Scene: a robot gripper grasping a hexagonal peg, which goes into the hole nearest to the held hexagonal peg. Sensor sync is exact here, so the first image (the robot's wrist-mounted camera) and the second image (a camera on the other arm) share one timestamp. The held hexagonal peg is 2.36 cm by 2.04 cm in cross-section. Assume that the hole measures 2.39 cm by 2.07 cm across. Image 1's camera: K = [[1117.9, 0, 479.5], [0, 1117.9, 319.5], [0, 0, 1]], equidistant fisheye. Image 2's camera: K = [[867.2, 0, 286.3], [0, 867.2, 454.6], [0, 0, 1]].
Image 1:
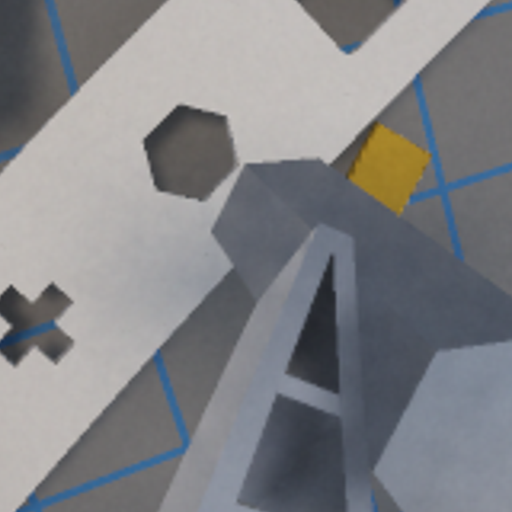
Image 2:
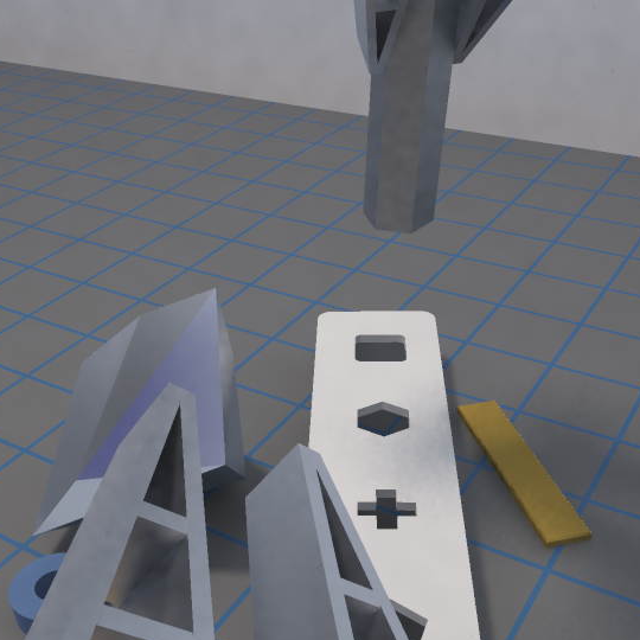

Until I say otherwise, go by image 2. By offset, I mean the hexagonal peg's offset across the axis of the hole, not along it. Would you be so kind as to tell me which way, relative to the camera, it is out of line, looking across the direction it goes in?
Toward the camera

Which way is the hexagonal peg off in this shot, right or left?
It's off to the right.

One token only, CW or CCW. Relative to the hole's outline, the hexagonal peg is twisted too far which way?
CCW

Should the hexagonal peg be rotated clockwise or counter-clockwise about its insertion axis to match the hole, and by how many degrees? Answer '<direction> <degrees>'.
clockwise 19.2

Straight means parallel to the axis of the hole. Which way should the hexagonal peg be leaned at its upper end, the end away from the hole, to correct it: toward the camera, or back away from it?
Back away from it

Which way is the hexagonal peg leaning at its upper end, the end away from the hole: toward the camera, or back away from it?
Toward the camera

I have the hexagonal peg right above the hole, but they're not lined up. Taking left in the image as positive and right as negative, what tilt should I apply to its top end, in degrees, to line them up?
2.5°

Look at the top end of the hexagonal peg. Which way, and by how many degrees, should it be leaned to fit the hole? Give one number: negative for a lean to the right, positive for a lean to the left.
+2.5°

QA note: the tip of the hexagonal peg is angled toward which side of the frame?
Left
